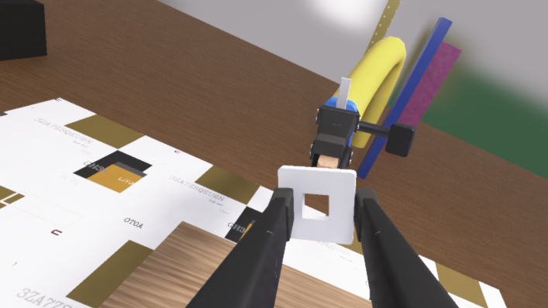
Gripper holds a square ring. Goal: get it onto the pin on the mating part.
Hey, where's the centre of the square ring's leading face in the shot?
[317, 203]

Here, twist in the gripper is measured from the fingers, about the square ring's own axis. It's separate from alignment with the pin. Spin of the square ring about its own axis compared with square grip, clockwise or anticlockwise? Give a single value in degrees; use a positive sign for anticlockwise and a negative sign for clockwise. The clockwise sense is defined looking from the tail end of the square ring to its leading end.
0

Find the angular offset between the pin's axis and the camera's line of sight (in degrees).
19

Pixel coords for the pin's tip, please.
[325, 173]

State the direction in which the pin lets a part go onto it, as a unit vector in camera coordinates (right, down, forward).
[0.08, -0.29, 0.95]

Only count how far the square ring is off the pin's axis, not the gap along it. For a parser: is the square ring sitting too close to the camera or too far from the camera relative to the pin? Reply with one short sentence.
It is too far from the camera.

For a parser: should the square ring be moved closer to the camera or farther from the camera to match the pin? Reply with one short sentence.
It should be moved closer to the camera.

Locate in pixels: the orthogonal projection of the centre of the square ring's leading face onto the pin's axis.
[320, 189]

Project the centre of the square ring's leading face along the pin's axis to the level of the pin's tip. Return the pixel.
[322, 184]

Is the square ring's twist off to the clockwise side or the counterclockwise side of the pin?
counterclockwise

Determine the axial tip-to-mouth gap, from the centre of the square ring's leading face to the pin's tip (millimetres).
29.3

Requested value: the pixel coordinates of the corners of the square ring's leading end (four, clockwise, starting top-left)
[280, 165], [356, 170], [353, 240], [282, 233]
